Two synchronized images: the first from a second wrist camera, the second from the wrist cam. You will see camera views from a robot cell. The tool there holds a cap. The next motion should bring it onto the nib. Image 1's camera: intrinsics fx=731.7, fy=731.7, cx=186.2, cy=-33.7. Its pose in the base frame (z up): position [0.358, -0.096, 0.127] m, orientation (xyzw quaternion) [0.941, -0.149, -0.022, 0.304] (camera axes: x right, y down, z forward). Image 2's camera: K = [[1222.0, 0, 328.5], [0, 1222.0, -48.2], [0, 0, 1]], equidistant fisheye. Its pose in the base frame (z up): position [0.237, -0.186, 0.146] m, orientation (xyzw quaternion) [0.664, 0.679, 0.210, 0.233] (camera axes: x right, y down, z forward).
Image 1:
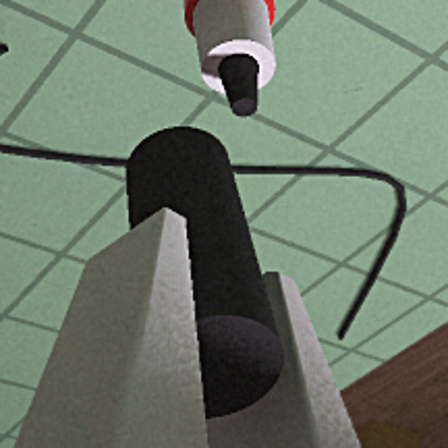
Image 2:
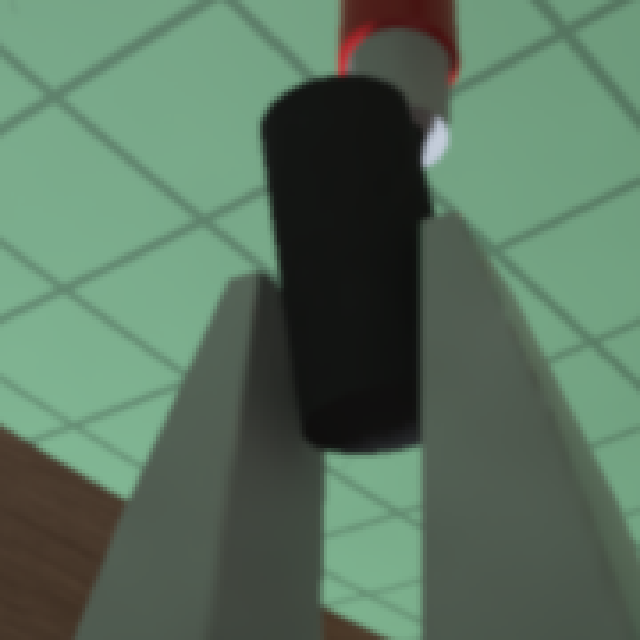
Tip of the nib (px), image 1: (244, 107)
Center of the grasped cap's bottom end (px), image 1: (177, 169)
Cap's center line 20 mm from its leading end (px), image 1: (194, 262)
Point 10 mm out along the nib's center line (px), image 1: (252, 158)
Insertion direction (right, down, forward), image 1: [-0.05, -0.58, 0.81]
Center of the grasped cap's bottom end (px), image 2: (334, 121)
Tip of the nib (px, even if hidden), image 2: (399, 191)
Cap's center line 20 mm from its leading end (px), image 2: (363, 274)
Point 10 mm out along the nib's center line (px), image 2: (399, 255)
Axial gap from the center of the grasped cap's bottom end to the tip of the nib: 2.0 mm
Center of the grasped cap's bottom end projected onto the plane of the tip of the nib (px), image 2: (335, 109)
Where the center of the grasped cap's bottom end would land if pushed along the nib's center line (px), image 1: (177, 159)

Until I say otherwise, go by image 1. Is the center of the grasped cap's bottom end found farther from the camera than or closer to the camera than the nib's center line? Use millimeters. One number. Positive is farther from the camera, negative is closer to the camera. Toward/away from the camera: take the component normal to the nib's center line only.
10.5

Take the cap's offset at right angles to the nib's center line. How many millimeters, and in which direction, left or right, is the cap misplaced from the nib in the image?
11.5 mm, left

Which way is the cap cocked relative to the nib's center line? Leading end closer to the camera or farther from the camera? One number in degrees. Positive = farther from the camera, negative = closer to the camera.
12

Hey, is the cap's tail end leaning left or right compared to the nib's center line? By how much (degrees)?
5 degrees right

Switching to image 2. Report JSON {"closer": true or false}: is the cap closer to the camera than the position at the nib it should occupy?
{"closer": true}

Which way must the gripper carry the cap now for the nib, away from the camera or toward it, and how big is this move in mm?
Away from the camera, 13.6 mm.
